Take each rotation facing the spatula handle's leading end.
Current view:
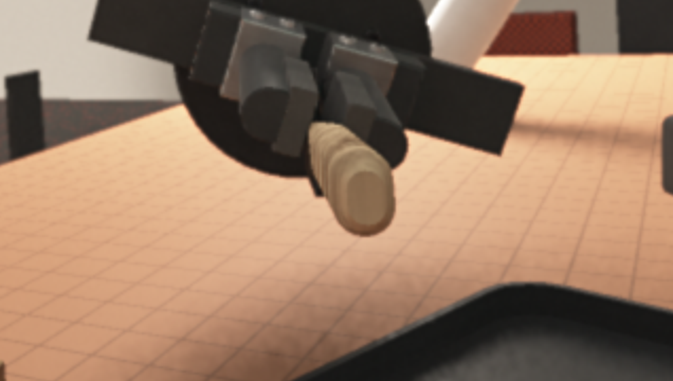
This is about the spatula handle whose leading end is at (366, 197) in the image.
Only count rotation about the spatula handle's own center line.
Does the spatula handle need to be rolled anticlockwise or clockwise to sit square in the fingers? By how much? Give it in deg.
clockwise, 19 degrees
